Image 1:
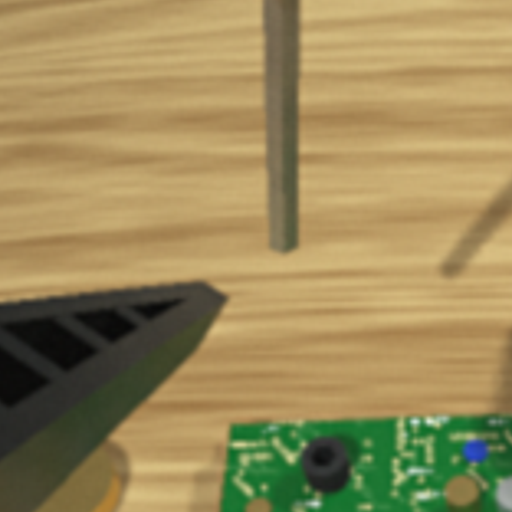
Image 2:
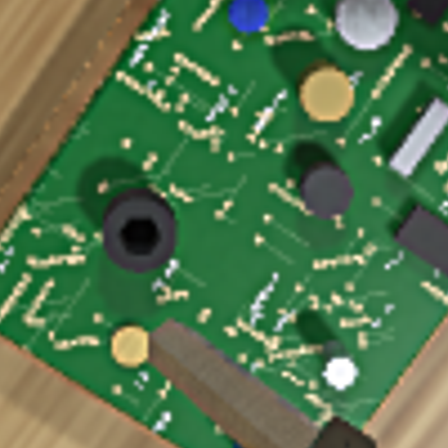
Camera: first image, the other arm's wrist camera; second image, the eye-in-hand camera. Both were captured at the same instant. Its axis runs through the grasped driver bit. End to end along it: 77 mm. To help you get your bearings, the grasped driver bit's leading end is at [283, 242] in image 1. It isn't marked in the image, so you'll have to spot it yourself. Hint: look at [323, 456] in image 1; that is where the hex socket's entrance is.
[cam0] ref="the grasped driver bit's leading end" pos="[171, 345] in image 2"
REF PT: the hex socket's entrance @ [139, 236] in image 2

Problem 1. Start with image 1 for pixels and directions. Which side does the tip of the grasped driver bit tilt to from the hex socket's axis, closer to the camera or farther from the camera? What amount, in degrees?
Farther, 9.1°
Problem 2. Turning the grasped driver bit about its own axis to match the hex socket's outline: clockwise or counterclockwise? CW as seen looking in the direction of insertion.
Counterclockwise
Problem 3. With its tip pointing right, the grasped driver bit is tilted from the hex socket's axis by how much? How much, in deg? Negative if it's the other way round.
-8.0
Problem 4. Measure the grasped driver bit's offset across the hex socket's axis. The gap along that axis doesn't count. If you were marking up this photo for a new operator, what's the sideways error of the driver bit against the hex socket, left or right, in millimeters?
Right, 4.5 mm
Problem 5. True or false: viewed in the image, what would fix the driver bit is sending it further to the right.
False
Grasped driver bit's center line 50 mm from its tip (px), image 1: [281, 29]
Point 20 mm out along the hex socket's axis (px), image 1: [305, 403]
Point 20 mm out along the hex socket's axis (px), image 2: [141, 271]
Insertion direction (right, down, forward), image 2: [-0.10, -0.31, 0.95]
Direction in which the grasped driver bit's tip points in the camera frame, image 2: [-0.29, -0.21, 0.93]
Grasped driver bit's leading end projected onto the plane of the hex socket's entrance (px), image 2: [158, 206]
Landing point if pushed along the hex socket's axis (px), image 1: [345, 454]
